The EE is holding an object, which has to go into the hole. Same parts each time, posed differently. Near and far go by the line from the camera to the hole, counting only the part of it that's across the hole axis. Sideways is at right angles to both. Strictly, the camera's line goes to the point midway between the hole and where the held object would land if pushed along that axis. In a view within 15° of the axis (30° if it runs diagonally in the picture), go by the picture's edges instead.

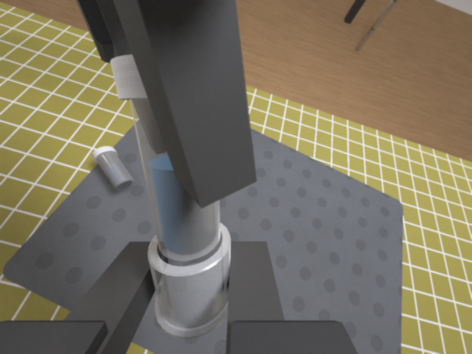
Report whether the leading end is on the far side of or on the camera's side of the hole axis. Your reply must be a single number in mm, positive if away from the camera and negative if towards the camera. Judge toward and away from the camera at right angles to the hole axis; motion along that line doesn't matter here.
0
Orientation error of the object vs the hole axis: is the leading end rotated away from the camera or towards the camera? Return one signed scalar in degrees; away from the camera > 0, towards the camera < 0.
0
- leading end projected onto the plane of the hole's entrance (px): [191, 239]
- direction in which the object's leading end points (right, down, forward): [0.00, 0.93, 0.36]

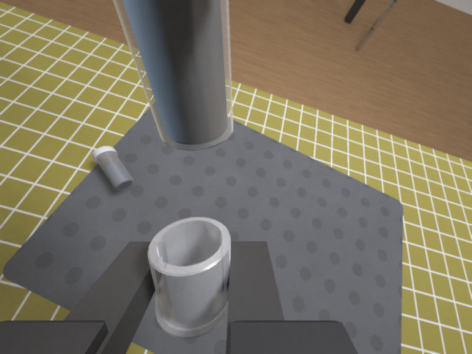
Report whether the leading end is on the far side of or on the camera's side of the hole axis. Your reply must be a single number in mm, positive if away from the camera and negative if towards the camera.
2
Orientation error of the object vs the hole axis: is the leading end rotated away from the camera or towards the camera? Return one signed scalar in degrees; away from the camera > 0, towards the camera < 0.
19
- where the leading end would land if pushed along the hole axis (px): [205, 233]
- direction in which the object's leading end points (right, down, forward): [0.02, 0.75, 0.66]

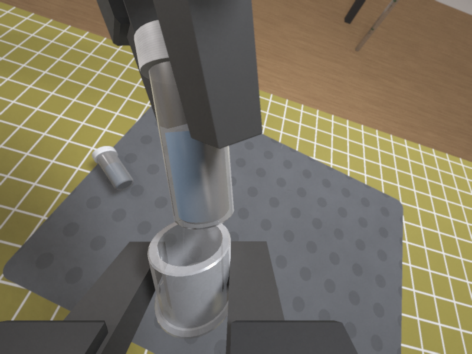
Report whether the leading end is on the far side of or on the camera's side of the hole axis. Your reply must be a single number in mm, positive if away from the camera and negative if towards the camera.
2
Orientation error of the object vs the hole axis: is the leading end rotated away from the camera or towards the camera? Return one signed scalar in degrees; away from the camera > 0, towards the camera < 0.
-8
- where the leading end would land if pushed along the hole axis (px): [206, 233]
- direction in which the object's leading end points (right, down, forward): [0.07, 0.97, 0.24]

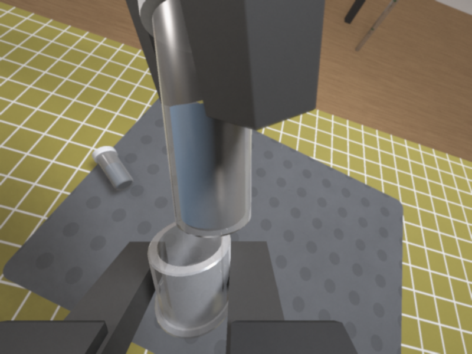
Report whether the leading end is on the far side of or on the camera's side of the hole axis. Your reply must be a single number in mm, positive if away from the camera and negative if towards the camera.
-9
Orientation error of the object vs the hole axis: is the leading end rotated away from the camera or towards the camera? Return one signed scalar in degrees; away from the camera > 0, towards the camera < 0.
-7
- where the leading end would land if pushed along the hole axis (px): [216, 257]
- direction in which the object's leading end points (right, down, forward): [0.02, 0.97, 0.25]

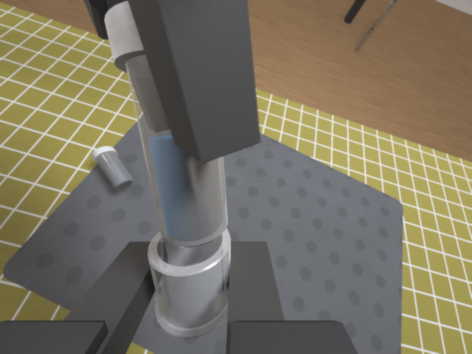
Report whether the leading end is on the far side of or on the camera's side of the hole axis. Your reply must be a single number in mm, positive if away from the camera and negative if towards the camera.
-3
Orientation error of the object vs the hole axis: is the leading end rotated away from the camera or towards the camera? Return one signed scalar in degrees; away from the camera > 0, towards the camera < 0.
-5
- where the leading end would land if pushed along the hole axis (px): [197, 245]
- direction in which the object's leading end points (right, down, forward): [0.05, 0.96, 0.29]

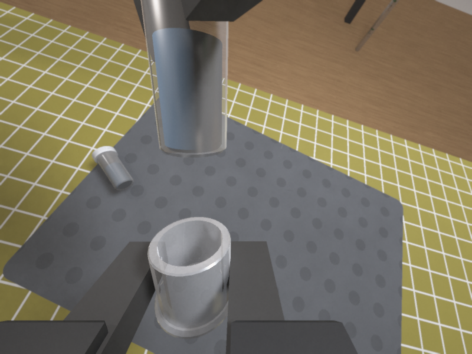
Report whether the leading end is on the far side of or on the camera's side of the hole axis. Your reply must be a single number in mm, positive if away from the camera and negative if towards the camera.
5
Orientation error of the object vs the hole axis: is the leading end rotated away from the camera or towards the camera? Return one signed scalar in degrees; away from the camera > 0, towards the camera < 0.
1
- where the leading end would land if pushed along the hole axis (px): [201, 227]
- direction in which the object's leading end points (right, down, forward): [-0.04, 0.93, 0.37]

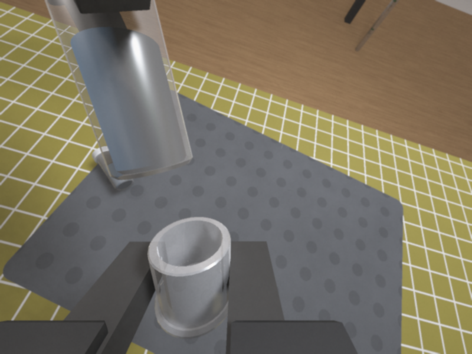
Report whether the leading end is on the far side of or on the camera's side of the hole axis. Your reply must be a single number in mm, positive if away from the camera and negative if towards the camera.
-1
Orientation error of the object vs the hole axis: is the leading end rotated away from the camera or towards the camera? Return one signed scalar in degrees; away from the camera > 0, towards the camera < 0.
-10
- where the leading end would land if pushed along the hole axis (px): [169, 247]
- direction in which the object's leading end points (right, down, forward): [0.18, 0.95, 0.24]

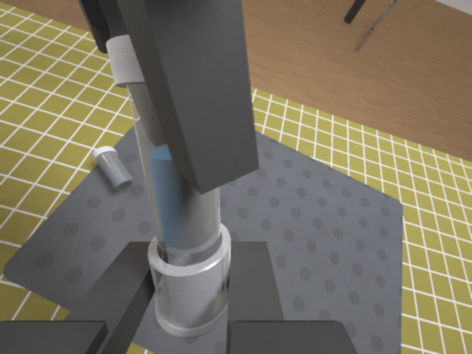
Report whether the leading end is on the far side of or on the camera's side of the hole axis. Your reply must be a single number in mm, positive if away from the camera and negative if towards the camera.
-1
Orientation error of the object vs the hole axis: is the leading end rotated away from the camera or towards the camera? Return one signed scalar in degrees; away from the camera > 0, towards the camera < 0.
0
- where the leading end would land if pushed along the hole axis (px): [191, 240]
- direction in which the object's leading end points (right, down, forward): [0.00, 0.93, 0.36]
